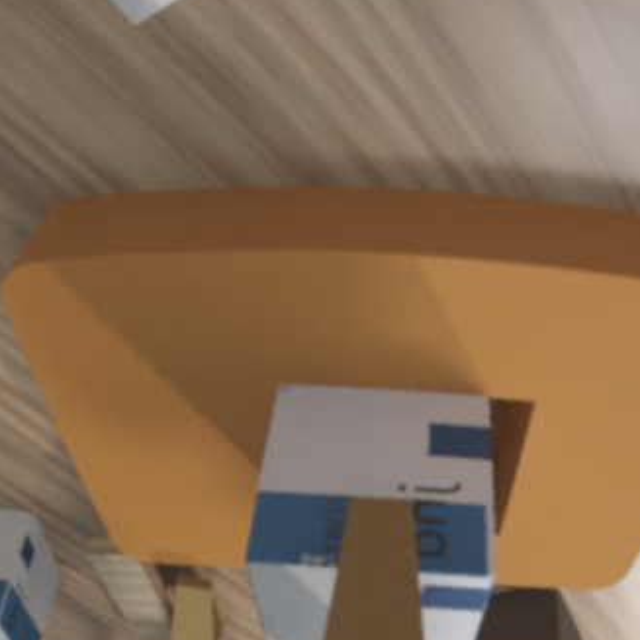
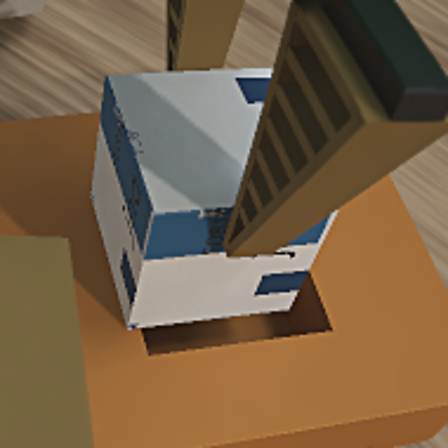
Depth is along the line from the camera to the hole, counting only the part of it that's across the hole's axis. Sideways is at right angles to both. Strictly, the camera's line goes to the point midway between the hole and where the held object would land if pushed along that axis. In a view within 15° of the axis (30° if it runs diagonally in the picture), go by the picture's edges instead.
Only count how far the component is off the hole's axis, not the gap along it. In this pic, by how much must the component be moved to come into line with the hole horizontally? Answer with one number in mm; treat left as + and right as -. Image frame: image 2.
-7.2 mm
